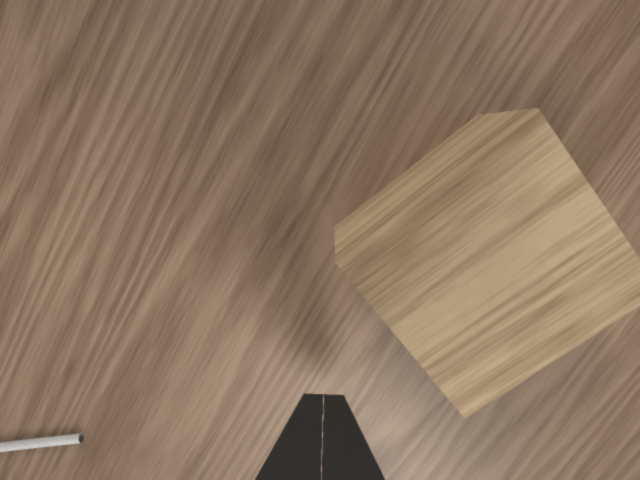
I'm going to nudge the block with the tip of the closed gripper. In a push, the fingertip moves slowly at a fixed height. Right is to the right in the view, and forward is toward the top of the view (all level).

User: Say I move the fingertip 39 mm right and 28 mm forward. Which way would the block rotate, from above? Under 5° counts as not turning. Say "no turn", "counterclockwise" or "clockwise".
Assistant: counterclockwise
